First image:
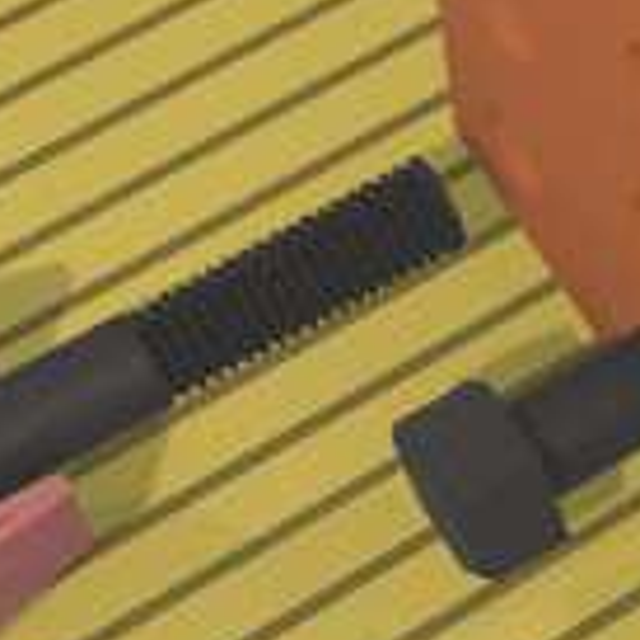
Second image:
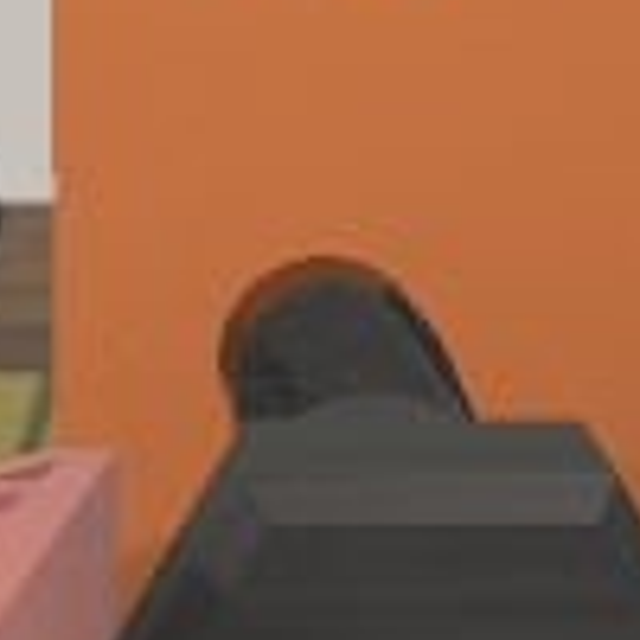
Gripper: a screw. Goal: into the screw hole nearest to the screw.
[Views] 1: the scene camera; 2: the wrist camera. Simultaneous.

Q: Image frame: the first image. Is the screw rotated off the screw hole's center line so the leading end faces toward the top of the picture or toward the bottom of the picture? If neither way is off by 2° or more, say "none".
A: none

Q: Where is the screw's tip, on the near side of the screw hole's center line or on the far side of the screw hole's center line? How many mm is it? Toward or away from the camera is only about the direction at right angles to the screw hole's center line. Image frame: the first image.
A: 0.9 mm to the near side

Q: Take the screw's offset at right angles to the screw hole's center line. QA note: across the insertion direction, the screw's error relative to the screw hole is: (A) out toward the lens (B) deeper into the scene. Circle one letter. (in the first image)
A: A
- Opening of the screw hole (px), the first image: (515, 156)
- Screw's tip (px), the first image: (441, 200)
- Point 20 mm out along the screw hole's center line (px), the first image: (398, 219)
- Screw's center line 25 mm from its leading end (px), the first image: (291, 281)
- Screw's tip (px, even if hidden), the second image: (341, 383)
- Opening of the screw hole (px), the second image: (323, 362)
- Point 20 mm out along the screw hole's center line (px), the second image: (332, 407)
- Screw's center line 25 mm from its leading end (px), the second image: (355, 448)
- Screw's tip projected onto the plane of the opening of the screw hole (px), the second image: (335, 355)
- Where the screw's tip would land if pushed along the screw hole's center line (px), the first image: (518, 159)
